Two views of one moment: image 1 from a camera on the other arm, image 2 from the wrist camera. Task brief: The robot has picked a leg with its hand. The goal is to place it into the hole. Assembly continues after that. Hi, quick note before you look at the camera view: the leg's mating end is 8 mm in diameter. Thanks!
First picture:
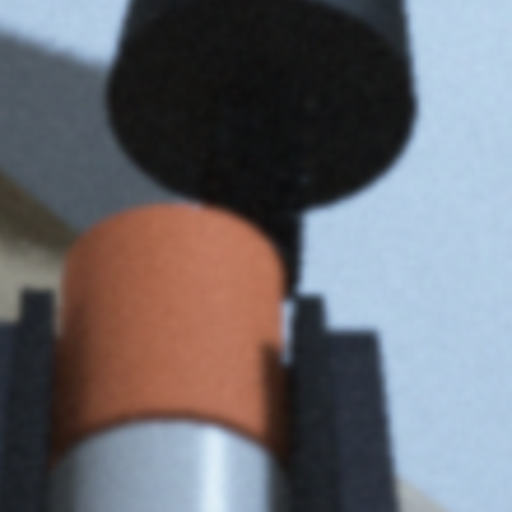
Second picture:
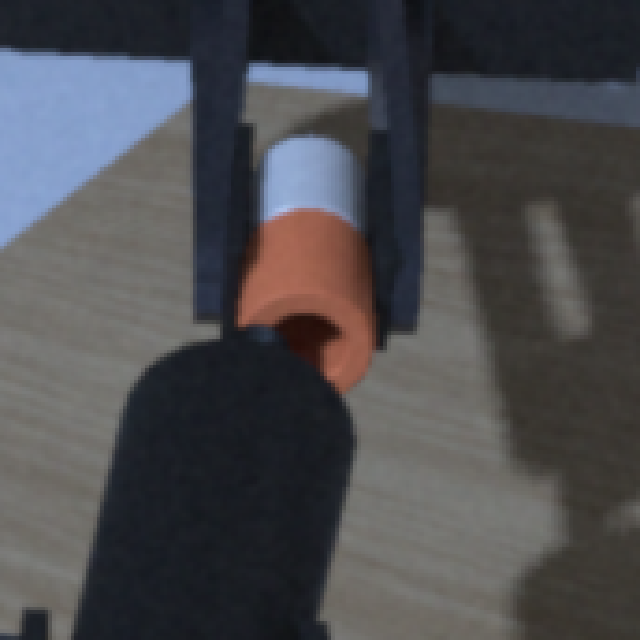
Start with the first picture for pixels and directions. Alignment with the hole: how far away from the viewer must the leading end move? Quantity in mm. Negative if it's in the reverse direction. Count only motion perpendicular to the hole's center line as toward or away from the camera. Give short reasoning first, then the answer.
The first picture: leading end at (248, 280), hole at (171, 279)
The second picture: leading end at (256, 351), hole at (305, 349)
Let g be the gap along the axis, d the offset away from the first picture's camera, and s the offset to the right in the first picture
s ≈ 5.5 mm
In the first picture it looks 0.0 mm out along the axis: 0.71 g - 0.7 d + 0.02 s = 0.0
In the second picture it looks 0.4 mm out along the axis: 0.56 g + 0.83 d - 0.07 s = 0.4
Solving: g = 0.5 mm, d = 0.6 mm
Answer: -0.6

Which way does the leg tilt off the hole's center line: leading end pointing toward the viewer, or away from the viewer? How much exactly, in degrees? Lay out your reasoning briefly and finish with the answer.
Leading end at (248, 280)
30 mm back along its center line: (267, 11)
If it were straight, that would be at (240, 24)
The difference has a component of 13.1 px toward the viewer
At about 9.39 px/mm, that's 13.1 / 9.39 = 1.4 mm
Its back end leans asin(1.4 / 30) = 3° that way, so its leading end points away from the viewer
Answer: Away, 3°

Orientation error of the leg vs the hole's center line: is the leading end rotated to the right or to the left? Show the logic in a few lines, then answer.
Leading end at (248, 280)
30 mm back along its center line: (267, 11)
If it were straight, that would be at (240, 24)
The difference has a component of 26.9 px to the right
At about 12.0 px/mm, that's 26.9 / 12.0 = 2.2 mm
Its back end leans asin(2.2 / 30) = 4° that way, so its leading end points to the left
Answer: Left

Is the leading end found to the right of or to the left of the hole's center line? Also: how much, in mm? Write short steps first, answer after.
Leading end at (248, 280), hole at (171, 279)
Gap along the axis ≈ 0.5 mm
Pushed straight in, it lands at (248, 284)
Its miss has a component of 76.6 px to the right
Scale that way ≈ 14.05 px/mm
Offset = 76.6 / 14.05 = 5.5 mm
Answer: Right, 5.5 mm

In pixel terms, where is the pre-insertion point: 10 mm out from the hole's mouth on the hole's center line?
(173, 185)

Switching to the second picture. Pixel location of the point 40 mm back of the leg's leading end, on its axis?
(207, 571)

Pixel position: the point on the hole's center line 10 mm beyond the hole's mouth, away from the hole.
(304, 400)

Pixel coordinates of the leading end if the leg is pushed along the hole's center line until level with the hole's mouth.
(257, 349)

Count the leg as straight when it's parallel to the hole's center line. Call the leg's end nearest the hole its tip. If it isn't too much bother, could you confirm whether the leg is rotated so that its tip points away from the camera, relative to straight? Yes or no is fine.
Yes

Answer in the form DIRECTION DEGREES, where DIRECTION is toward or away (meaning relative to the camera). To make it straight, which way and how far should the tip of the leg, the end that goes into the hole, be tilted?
toward 3
